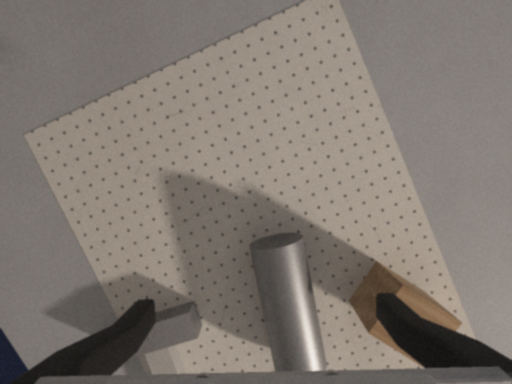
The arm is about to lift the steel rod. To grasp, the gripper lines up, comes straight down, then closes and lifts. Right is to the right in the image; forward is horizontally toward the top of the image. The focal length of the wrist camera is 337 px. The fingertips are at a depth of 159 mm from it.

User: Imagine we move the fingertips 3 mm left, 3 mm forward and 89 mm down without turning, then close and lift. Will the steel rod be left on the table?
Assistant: Yes

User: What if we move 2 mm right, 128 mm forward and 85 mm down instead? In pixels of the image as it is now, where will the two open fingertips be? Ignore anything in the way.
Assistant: [190, 74] and [343, 69]

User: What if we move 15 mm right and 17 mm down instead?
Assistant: [193, 296] and [393, 291]

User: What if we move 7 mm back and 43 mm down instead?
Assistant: [177, 289] and [350, 284]

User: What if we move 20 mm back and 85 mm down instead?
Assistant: [192, 283] and [335, 280]
